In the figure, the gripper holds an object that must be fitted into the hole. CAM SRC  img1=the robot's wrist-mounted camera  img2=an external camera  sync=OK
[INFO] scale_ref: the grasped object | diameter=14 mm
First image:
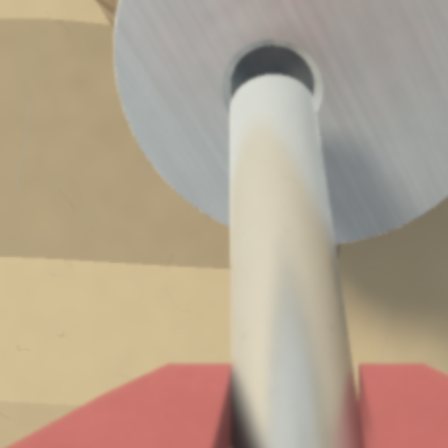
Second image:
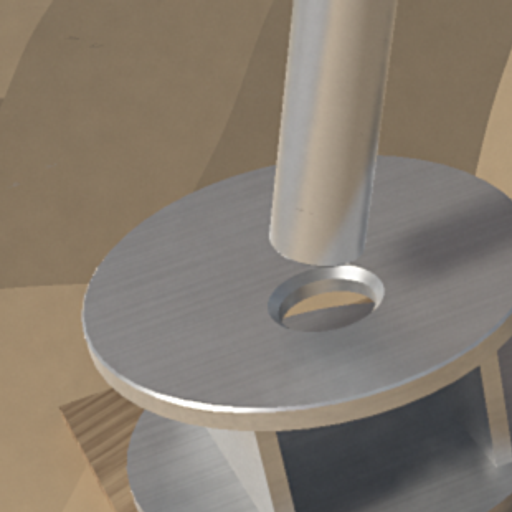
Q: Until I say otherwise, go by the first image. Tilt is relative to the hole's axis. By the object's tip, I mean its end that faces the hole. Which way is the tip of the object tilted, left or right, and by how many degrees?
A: Left, 5 degrees
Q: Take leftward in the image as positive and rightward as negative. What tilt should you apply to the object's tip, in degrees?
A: -5°
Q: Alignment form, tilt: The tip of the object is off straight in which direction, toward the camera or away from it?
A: The tip is off straight by 15° toward the camera.
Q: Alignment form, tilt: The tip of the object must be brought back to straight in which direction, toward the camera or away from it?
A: The tip must be brought back 15° away from the camera.
